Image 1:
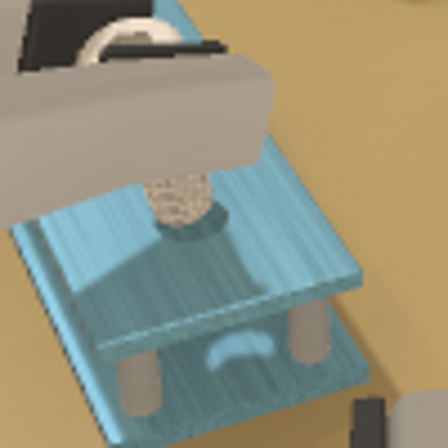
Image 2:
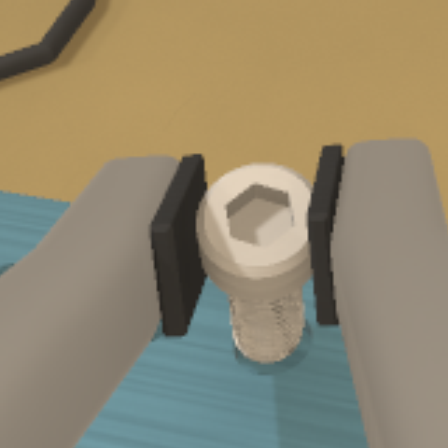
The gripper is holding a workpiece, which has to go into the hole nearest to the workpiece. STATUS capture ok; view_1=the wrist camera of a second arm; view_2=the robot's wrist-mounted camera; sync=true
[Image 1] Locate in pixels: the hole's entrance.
x=191, y=219
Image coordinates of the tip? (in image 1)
x=182, y=201
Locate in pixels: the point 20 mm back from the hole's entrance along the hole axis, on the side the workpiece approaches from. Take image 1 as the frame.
x=175, y=83
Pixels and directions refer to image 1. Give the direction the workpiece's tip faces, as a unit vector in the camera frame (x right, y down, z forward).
[0.14, 0.67, 0.73]
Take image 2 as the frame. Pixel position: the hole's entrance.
x=273, y=341
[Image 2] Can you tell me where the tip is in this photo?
x=268, y=330
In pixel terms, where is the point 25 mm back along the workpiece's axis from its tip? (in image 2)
x=260, y=225
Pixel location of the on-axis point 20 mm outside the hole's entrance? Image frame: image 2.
x=246, y=221
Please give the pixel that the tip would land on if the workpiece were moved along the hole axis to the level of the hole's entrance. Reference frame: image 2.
x=272, y=348
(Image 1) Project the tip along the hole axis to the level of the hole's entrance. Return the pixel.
x=185, y=222
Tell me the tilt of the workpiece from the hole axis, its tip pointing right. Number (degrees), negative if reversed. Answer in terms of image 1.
9
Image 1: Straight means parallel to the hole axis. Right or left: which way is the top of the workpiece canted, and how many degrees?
Left, 9 degrees
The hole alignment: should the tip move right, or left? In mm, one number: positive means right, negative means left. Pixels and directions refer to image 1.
0.8
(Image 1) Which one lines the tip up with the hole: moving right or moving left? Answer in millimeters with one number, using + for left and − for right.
-0.8
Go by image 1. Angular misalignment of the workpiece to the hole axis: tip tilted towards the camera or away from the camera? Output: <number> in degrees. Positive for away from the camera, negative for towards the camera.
14
